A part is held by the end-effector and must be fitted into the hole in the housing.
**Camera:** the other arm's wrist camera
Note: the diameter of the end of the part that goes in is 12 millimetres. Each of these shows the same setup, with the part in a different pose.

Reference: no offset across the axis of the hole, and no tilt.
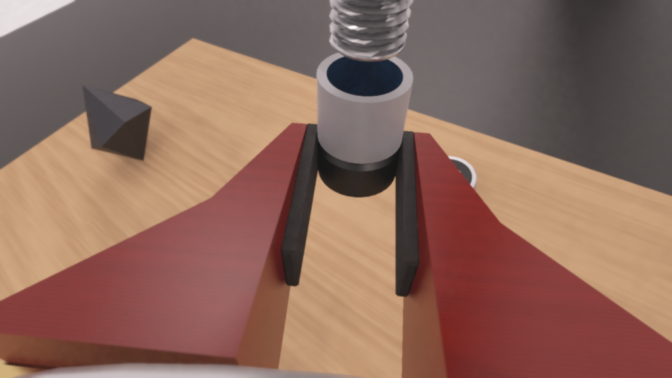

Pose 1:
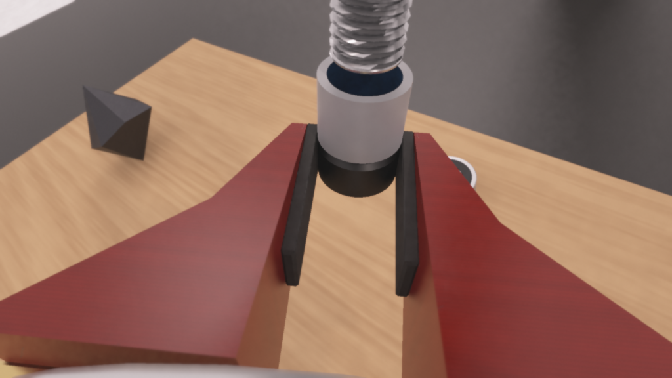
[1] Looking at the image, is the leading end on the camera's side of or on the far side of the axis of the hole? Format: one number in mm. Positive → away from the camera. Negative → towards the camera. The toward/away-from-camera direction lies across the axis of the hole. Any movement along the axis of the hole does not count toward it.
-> 0.0

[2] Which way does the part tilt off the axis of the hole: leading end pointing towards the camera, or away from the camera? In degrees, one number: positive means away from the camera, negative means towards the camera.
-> 0

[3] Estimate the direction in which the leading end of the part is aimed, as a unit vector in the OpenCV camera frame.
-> [-0.02, 0.67, 0.74]

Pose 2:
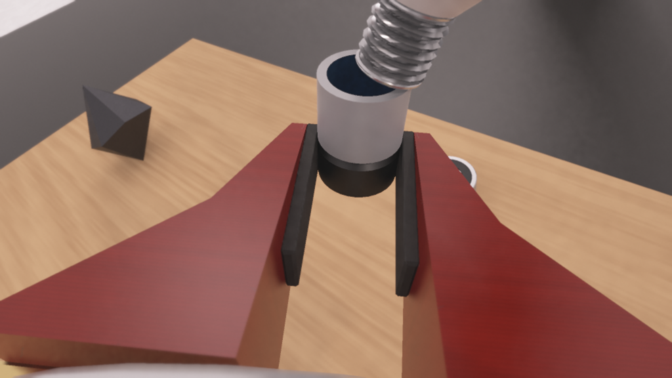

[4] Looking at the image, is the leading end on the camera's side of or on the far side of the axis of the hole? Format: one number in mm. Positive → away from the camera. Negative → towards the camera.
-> -0.6

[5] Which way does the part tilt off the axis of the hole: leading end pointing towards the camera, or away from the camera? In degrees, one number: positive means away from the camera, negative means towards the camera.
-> -3

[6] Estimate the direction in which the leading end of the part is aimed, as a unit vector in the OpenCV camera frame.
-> [-0.28, 0.66, 0.70]

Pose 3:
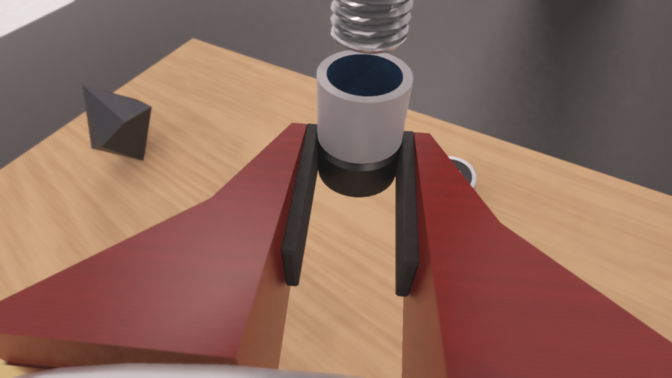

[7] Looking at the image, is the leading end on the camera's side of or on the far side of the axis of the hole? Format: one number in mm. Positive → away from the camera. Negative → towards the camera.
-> -0.1

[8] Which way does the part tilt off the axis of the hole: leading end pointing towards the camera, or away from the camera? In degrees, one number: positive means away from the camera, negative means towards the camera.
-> 0

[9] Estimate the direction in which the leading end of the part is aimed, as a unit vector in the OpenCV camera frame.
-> [-0.02, 0.67, 0.74]

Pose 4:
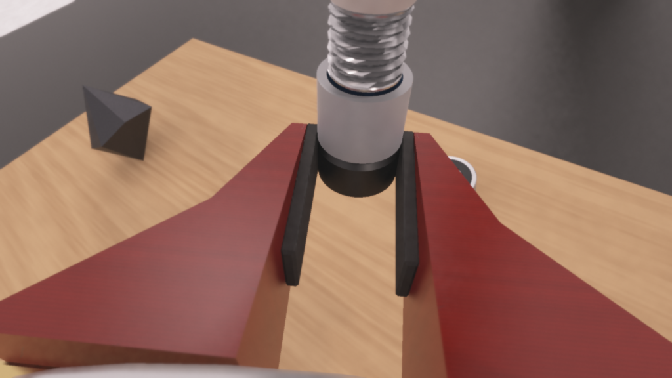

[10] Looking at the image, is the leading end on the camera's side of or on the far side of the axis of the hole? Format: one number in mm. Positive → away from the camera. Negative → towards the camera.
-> -3.0

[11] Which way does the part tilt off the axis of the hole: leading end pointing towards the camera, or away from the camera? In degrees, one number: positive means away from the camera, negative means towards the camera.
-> 0

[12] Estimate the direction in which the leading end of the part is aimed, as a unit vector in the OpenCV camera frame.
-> [-0.02, 0.67, 0.74]

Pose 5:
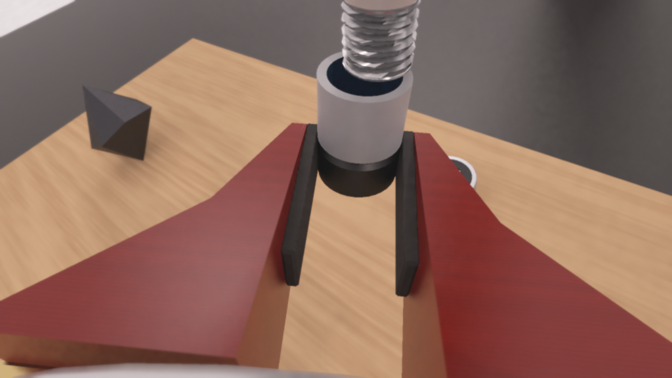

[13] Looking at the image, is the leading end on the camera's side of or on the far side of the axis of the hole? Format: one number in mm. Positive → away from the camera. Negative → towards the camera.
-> 2.7

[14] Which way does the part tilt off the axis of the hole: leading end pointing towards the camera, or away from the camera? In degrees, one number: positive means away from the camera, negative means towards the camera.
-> 1

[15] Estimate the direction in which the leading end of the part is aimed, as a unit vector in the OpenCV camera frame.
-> [0.04, 0.66, 0.75]

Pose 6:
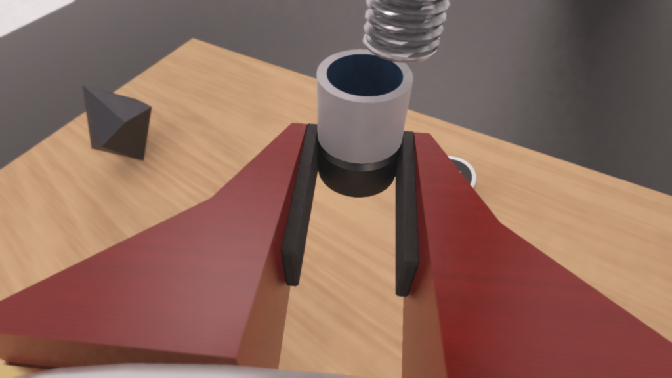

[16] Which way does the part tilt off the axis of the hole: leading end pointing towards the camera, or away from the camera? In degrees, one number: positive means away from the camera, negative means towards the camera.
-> -2

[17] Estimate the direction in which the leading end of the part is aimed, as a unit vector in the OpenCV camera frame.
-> [-0.05, 0.70, 0.71]

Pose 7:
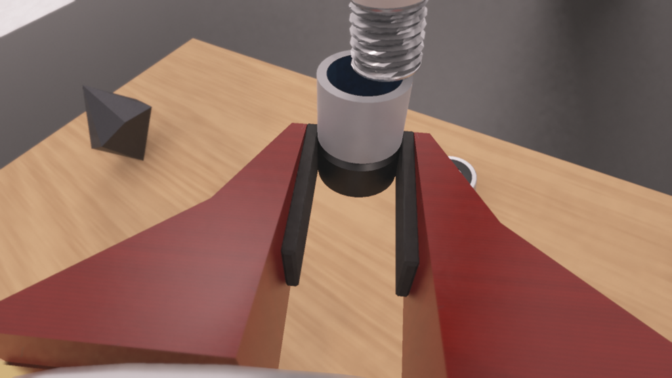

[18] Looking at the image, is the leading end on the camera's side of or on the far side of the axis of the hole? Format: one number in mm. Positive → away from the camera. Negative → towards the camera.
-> 2.6

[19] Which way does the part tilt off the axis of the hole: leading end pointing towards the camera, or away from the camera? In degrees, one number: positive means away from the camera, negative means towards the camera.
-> 0

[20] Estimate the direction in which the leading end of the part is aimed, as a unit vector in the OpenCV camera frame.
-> [0.06, 0.68, 0.73]
